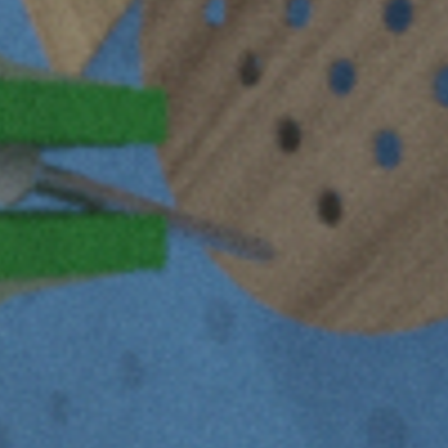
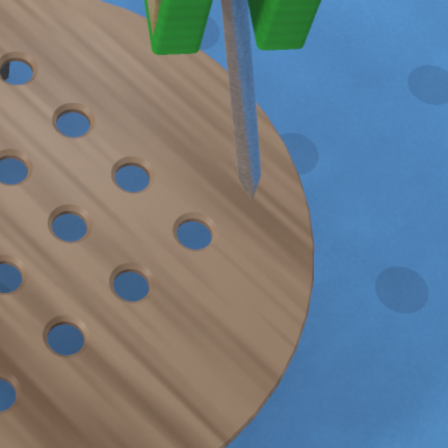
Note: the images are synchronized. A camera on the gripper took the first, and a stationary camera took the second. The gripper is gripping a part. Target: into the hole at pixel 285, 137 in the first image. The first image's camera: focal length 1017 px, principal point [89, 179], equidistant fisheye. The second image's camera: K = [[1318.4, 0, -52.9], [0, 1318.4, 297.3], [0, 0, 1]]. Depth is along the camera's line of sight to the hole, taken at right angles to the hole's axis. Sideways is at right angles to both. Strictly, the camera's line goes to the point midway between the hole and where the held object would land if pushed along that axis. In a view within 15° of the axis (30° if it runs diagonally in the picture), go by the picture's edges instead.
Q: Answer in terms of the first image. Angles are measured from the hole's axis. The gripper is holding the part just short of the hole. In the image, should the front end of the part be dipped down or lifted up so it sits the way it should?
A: up
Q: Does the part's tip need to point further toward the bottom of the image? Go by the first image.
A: No
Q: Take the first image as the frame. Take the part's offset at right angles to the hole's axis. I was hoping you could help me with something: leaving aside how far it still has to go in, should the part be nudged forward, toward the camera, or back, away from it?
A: back
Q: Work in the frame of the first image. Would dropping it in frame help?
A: No
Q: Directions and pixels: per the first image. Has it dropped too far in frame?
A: Yes
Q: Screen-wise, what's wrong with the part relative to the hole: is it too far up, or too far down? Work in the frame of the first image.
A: It's too far down on the screen.
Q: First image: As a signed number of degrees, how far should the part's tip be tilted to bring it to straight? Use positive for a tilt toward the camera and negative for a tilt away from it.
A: +15°
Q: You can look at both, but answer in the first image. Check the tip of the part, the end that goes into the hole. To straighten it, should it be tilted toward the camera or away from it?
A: Toward the camera
